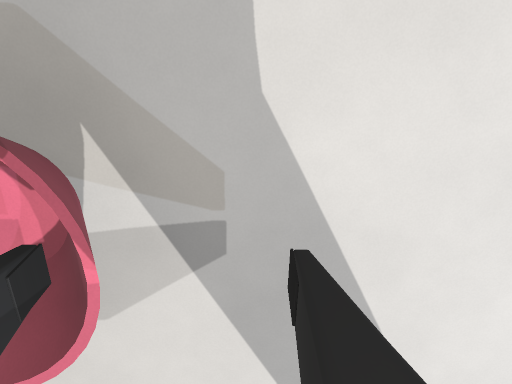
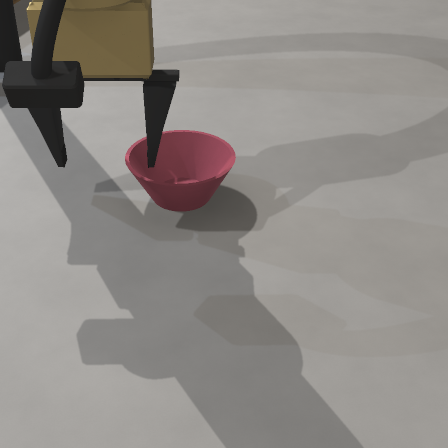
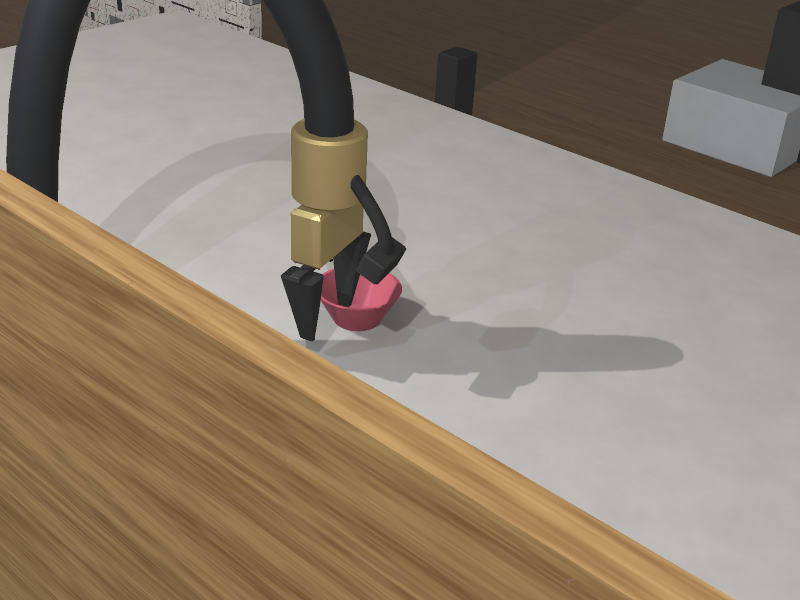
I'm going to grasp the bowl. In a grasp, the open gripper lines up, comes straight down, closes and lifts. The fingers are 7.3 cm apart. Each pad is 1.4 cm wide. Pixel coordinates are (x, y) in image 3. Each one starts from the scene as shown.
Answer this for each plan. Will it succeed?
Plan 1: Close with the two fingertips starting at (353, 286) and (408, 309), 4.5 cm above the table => No
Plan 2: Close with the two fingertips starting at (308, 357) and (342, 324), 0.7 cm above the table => No
